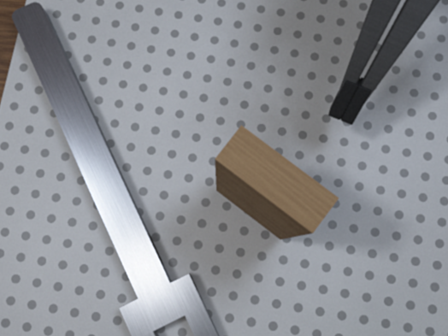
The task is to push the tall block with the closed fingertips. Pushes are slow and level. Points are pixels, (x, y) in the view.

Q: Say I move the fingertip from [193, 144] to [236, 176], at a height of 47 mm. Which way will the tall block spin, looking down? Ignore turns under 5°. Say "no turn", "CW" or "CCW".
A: no turn
